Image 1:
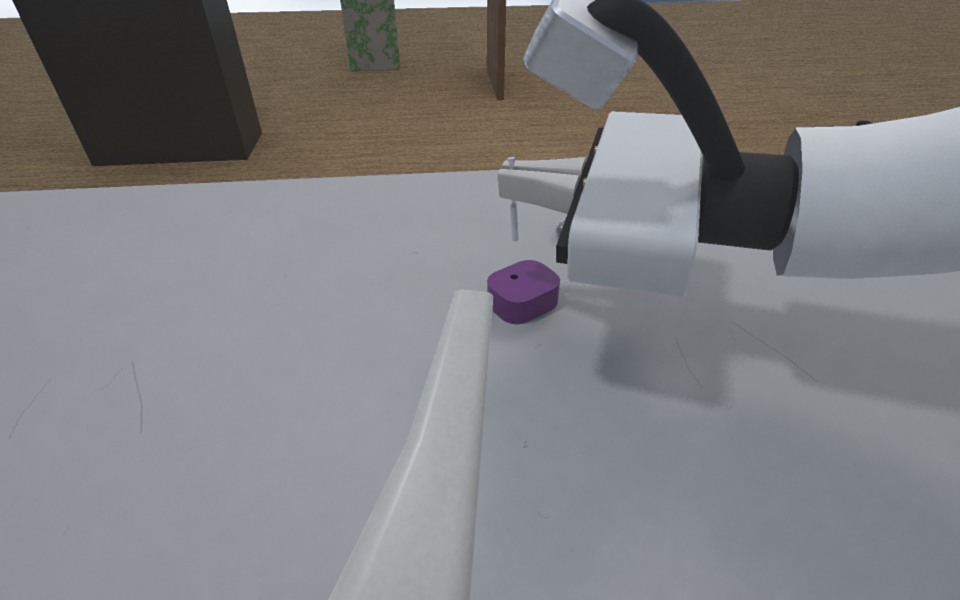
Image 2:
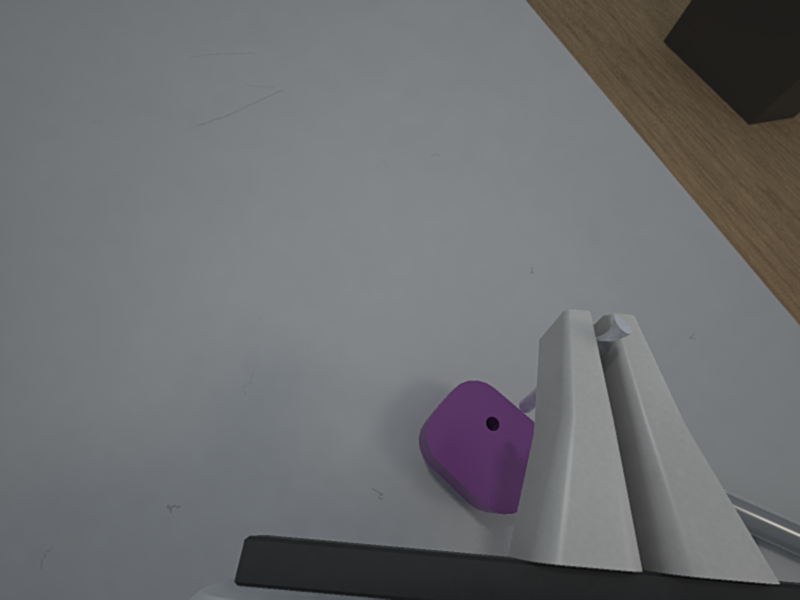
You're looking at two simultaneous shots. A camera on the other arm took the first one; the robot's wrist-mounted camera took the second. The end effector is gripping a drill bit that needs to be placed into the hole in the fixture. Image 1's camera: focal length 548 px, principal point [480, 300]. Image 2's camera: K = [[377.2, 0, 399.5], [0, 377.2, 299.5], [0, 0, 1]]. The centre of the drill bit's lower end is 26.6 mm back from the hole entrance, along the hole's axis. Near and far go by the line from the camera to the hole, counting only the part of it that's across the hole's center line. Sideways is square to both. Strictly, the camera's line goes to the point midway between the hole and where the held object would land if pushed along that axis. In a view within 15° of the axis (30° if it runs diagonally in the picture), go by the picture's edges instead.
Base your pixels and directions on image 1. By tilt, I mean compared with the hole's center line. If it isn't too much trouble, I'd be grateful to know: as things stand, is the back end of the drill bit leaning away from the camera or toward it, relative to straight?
Toward
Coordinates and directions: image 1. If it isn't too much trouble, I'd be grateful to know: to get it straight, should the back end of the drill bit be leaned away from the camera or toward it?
Away
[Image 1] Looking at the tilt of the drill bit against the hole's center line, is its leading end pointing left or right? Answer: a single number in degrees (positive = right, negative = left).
4
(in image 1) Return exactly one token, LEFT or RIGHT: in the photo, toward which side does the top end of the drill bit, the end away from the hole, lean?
LEFT
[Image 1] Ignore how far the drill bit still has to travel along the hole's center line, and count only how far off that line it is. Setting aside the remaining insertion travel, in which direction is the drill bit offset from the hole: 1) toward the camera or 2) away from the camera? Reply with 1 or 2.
2
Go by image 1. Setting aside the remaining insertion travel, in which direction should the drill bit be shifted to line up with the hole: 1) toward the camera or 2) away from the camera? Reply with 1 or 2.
1
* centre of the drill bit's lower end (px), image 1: [515, 239]
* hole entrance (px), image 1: [514, 276]
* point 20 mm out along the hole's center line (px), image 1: [515, 250]
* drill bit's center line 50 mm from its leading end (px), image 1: [511, 163]
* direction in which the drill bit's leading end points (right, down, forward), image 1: [0.08, 0.74, 0.67]
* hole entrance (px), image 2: [492, 423]
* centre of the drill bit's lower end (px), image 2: [525, 406]
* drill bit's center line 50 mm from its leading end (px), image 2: [613, 332]
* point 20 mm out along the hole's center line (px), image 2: [513, 413]
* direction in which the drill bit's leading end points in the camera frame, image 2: [-0.05, 0.52, 0.85]
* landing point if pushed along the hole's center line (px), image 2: [495, 422]
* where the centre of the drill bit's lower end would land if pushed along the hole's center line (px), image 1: [513, 275]
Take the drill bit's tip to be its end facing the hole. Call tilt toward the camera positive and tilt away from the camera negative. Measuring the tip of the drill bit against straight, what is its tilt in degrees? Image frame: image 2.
-2°
